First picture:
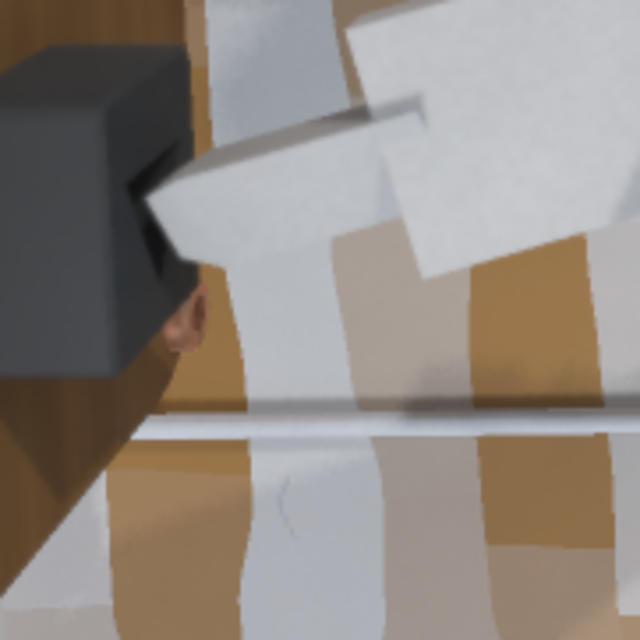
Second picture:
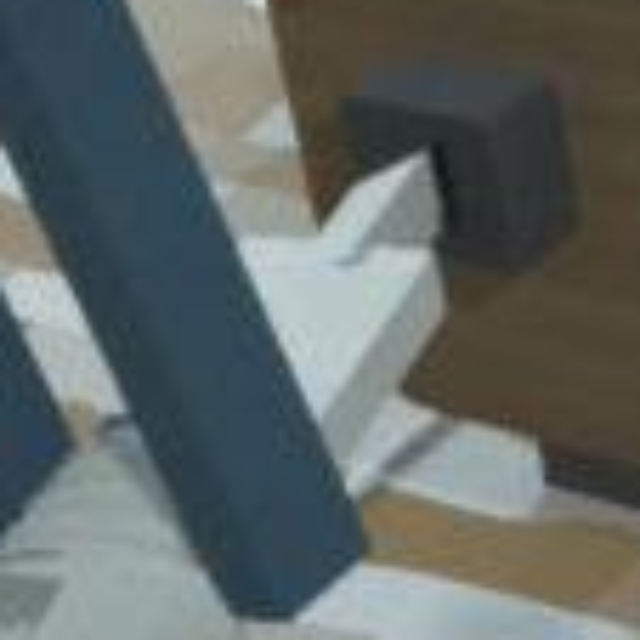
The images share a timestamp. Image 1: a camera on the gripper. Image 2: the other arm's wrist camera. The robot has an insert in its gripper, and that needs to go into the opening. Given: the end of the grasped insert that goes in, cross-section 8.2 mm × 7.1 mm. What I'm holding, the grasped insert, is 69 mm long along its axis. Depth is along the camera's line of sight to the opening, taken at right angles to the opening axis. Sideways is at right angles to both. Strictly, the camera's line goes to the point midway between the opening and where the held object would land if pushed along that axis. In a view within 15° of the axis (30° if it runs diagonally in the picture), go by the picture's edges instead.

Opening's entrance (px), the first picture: (156, 203)
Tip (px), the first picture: (165, 210)
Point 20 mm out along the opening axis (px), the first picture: (466, 203)
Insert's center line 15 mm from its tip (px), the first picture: (395, 143)
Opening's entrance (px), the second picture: (427, 184)
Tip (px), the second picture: (416, 175)
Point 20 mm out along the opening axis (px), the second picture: (272, 292)
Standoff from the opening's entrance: 1 mm
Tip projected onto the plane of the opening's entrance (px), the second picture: (424, 169)
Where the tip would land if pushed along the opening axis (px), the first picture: (147, 210)

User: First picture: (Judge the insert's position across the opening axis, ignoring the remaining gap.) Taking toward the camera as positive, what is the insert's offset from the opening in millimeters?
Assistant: 1 mm

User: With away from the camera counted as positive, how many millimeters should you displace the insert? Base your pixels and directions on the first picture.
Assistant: 1 mm

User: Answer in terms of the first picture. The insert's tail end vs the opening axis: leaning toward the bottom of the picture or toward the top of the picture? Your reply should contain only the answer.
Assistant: Up

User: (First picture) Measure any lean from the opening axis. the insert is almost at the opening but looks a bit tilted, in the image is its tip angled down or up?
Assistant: its tip is angled down.
